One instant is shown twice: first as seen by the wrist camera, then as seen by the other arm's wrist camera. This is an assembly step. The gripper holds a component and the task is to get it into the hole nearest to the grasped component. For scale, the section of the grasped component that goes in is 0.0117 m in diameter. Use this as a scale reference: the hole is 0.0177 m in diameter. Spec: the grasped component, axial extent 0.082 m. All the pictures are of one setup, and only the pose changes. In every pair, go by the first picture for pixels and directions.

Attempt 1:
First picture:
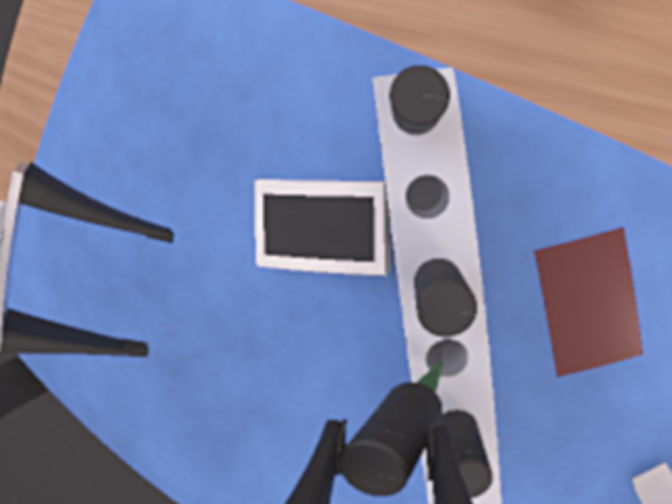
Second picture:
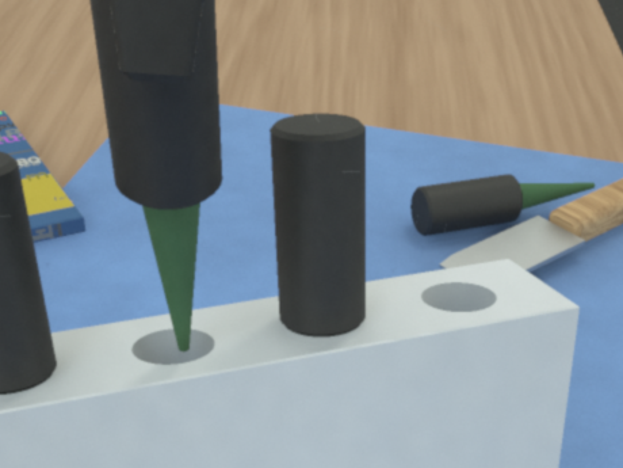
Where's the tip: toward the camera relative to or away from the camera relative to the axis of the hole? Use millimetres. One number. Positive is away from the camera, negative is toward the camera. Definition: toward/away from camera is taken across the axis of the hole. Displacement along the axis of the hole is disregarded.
1.4
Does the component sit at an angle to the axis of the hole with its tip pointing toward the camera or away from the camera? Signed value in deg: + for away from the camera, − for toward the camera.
4
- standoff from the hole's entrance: 0.5 mm

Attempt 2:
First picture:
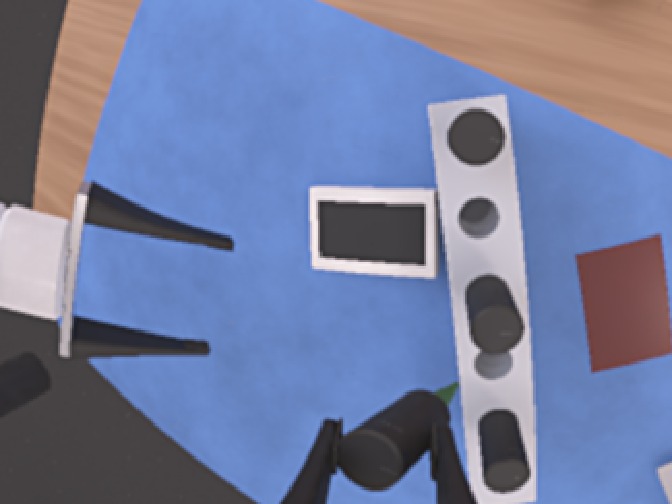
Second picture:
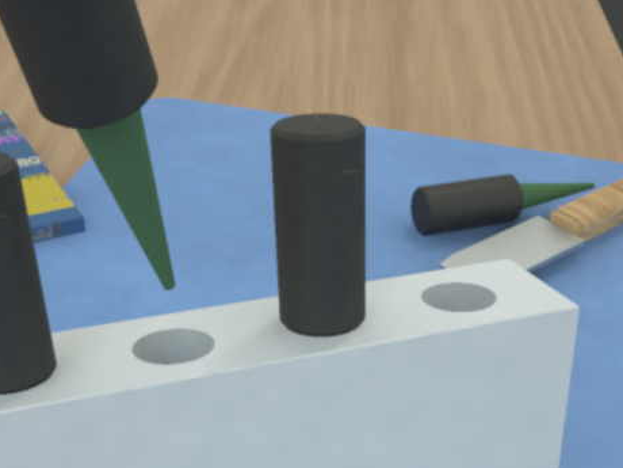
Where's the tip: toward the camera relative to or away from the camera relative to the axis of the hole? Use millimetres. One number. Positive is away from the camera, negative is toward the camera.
-2.9
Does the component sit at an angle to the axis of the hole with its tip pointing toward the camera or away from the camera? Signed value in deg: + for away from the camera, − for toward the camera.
15
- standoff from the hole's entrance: 20.1 mm

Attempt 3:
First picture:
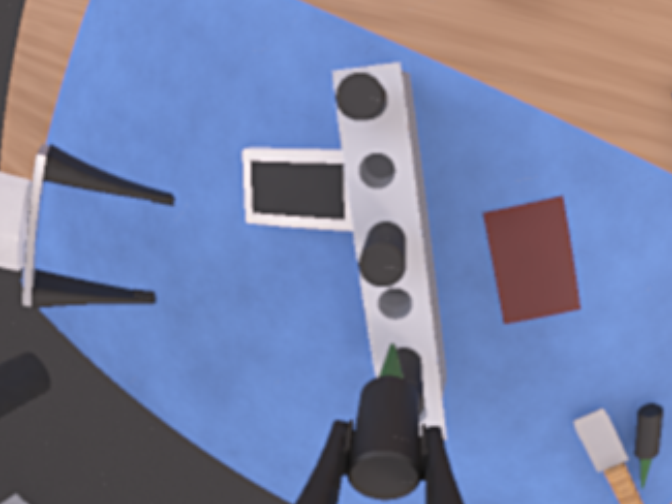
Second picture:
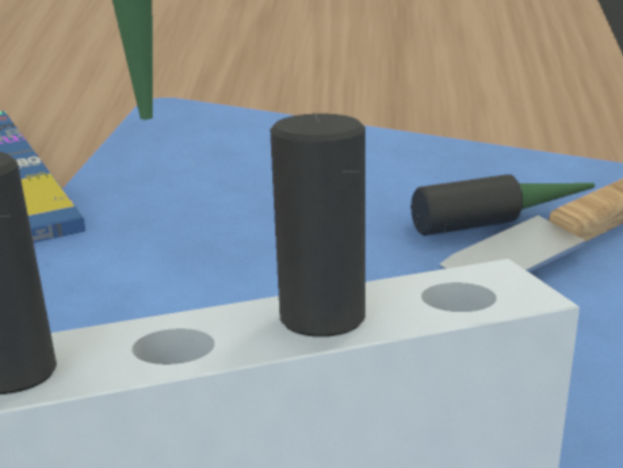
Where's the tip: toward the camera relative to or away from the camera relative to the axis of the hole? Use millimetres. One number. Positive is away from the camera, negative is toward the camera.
0.0
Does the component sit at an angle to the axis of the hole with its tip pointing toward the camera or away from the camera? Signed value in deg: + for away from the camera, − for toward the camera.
0
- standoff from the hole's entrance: 46.7 mm
